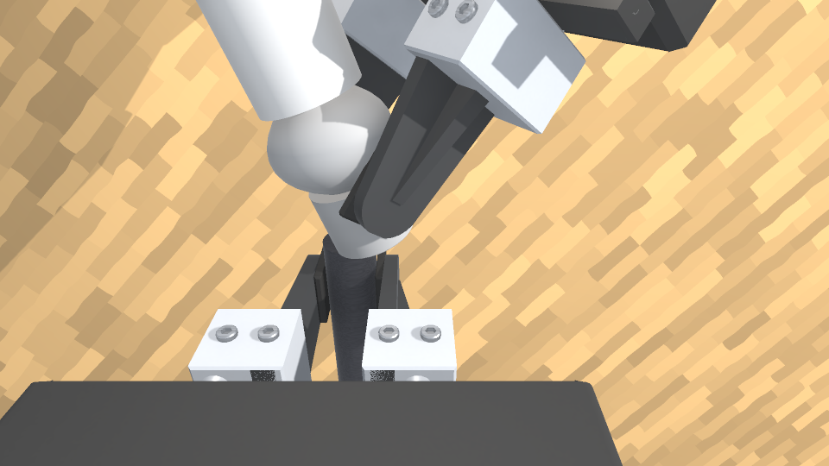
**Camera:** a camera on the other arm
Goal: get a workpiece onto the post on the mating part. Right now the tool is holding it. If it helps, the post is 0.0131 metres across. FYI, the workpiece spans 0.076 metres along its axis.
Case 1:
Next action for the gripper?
Swing the workpiece's back end 19 degrees right, pivoting on its leading end. Shift the workpiece 6 mm left and 3 mm farther from the camera. Then guide it straight on.
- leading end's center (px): [375, 233]
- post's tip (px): [349, 239]
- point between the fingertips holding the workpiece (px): [337, 201]
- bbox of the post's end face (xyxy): [322, 226, 375, 254]
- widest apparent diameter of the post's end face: 53 px
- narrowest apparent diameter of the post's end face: 27 px
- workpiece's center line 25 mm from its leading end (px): [332, 141]
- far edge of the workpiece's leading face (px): [373, 214]
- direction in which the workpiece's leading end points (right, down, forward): [0.33, 0.79, 0.51]
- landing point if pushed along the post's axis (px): [375, 245]
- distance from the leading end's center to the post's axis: 7 mm
